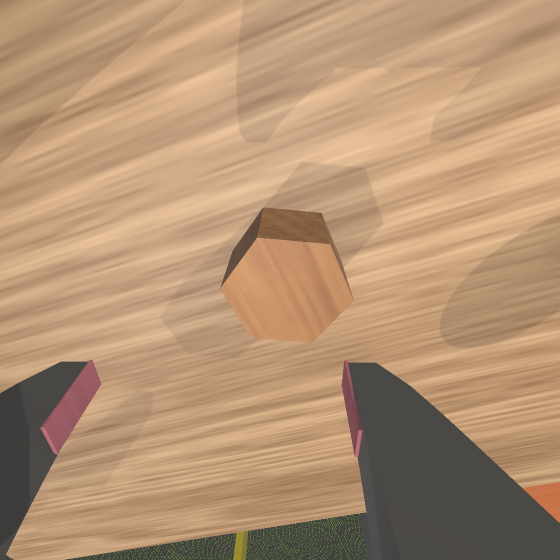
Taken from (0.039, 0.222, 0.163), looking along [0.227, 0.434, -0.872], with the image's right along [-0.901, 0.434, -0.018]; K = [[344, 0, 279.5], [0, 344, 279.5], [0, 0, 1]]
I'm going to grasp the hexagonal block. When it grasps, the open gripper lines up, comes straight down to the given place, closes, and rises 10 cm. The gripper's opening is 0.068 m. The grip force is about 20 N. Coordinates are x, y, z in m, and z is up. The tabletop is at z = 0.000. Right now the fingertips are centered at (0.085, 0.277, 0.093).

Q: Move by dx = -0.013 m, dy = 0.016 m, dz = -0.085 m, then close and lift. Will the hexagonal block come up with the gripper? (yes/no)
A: yes

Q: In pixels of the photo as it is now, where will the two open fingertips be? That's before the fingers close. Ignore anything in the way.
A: (220, 262) and (355, 262)

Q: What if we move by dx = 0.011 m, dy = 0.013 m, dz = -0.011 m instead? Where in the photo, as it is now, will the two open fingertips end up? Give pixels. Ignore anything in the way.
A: (114, 385) and (321, 386)

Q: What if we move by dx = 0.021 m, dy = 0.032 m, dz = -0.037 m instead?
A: (151, 375) and (311, 375)
